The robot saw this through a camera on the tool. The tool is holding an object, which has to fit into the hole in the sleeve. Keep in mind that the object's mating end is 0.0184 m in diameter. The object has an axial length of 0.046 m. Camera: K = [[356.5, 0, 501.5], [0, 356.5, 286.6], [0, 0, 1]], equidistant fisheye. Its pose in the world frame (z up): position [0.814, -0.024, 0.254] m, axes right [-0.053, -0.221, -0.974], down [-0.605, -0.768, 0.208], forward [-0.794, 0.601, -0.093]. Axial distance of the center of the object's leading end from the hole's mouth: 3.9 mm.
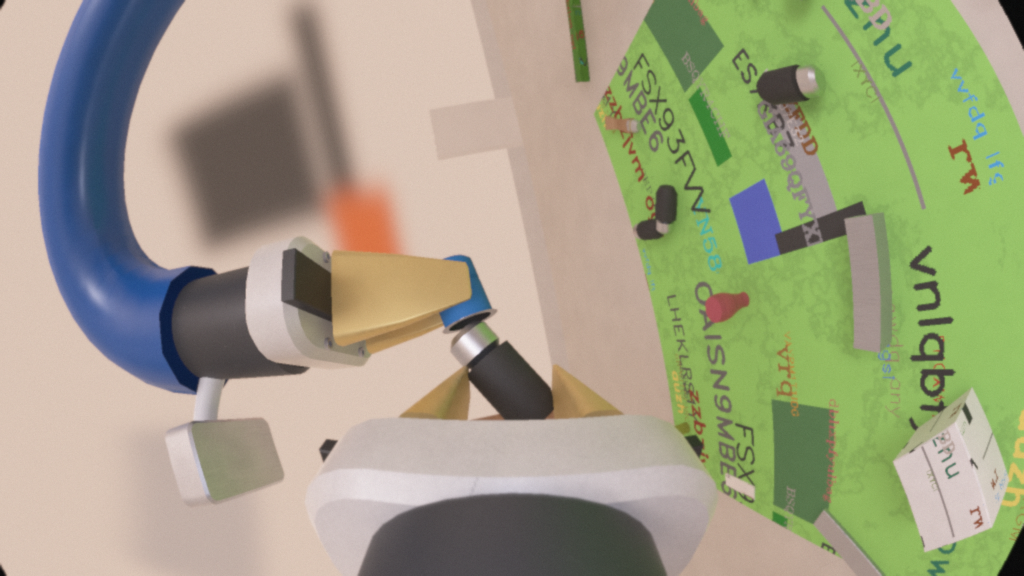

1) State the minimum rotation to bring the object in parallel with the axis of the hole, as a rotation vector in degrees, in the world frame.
[-17, 7, -1]
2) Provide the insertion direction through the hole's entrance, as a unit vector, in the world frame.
[0.36, 0.92, 0.17]
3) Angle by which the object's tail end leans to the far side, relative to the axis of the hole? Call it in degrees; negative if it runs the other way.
-1
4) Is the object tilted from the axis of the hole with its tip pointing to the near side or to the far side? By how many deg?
1° to the far side
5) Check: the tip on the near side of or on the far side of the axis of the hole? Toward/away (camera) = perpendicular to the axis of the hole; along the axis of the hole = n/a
Near side
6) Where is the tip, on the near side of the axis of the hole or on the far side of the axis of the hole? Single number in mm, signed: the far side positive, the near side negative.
-5
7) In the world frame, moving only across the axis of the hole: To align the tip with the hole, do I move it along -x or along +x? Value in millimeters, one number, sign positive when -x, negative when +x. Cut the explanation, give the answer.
4
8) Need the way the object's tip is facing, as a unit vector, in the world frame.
[0.30, 0.82, 0.48]
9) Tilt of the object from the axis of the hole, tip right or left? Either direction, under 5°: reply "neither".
Left
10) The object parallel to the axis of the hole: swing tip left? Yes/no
No
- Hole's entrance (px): (470, 321)
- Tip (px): (463, 332)
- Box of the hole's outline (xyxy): [448, 311, 490, 330]
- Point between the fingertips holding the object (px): (510, 381)
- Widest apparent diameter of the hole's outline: 45 px
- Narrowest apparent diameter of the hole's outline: 9 px
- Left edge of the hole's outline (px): (449, 330)
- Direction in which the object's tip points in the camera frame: [-0.67, -0.72, 0.21]
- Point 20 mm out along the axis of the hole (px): (488, 366)
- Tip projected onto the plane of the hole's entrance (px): (459, 323)
